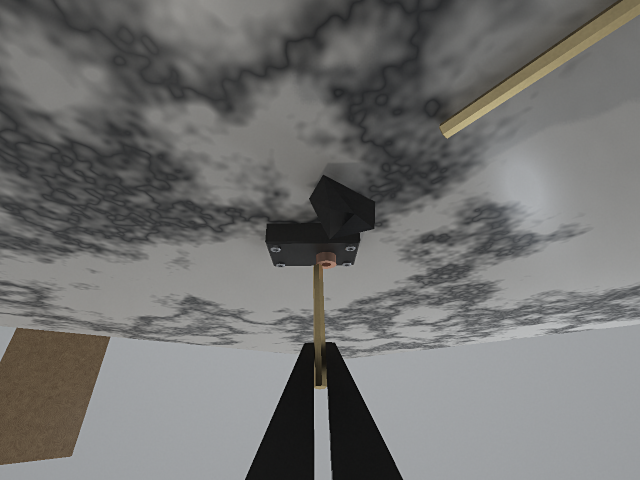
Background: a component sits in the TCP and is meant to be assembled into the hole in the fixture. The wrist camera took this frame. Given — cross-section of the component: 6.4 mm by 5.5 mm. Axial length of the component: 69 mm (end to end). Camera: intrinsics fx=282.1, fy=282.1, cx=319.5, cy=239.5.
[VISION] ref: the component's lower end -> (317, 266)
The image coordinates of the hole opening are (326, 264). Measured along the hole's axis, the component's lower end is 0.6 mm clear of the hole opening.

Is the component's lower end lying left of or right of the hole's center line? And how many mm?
left, 5.3 mm

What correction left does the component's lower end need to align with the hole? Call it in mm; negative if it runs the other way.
-5.3

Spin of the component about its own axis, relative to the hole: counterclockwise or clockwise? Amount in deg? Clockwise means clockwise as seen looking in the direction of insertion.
Unclear from this view: somewhere between 31 degrees clockwise and 15 degrees counterclockwise. I'd look again from closer, or from another side.

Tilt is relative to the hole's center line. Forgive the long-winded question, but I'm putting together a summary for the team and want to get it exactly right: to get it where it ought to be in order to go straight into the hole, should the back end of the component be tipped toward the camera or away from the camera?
Away

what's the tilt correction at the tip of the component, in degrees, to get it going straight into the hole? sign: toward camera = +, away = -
+11°
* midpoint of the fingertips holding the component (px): (319, 345)
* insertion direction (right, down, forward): [-0.02, -0.88, 0.48]
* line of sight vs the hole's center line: 66 degrees
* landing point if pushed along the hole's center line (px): (317, 265)
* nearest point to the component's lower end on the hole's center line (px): (326, 265)
